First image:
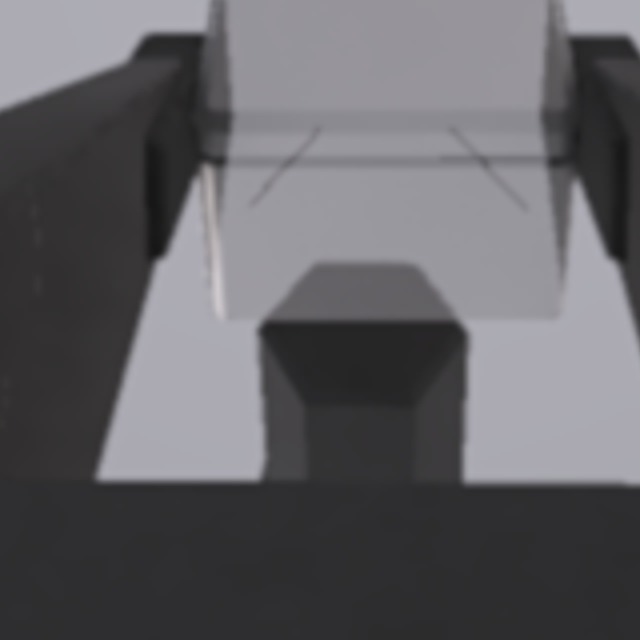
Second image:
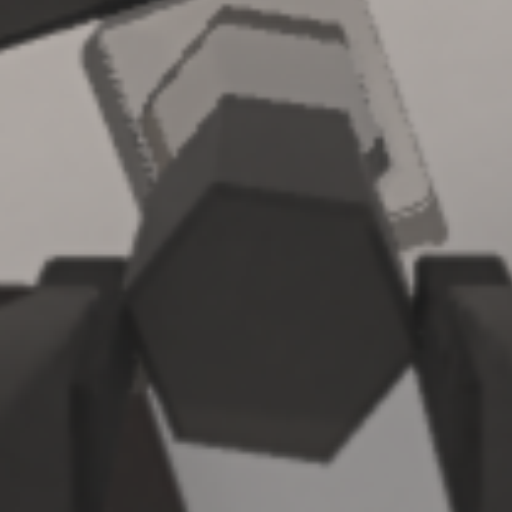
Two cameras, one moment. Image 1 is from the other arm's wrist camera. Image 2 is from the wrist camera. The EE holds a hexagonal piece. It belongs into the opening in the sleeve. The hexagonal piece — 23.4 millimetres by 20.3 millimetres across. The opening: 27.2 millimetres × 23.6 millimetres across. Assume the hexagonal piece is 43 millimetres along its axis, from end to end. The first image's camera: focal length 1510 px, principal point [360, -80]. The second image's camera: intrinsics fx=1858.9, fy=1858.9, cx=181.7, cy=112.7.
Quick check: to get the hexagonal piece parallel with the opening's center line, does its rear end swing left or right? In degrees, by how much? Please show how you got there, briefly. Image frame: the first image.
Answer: Tip at [362, 323]
20 mm back along its center line: [364, 441]
If it were straight, that would be at [364, 441]
The difference has a component of 0.0 px right
At about 8.58 px/mm, that's 0.0 / 8.58 = 0.0 mm
Its rear end leans asin(0.0 / 20) = 0° that way
Final answer: 0°
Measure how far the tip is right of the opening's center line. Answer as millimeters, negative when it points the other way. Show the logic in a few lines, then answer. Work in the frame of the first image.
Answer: Tip at [362, 323], opening at [386, 210]
Gap along the axis ≈ 16.7 mm
Pushed straight in, it lands at [361, 212]
Its miss has a component of 24.9 px left
Scale that way ≈ 9.68 px/mm
Offset = 24.9 / 9.68 = 2.6 mm
Final answer: -2.6
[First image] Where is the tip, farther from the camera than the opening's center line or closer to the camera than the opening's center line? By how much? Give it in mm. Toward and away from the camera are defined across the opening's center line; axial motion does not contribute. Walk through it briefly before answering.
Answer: Tip at [362, 323], opening at [386, 210]
Gap along the axis ≈ 16.7 mm
Pushed straight in, it lands at [361, 212]
Its miss has a component of 2.0 px closer to the camera
Scale that way ≈ 6.88 px/mm
Offset = 2.0 / 6.88 = 0.3 mm
Final answer: 0.3 mm closer
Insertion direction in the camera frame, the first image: [-0.01, -0.84, -0.55]
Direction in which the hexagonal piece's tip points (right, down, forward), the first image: [-0.01, -0.84, -0.55]
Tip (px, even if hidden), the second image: [270, 202]
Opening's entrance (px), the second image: [264, 144]
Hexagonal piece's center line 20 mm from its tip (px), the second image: [270, 252]
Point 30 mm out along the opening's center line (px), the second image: [264, 206]
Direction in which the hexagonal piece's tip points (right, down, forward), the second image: [0.05, -0.17, 0.98]
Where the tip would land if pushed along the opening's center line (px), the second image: [270, 168]
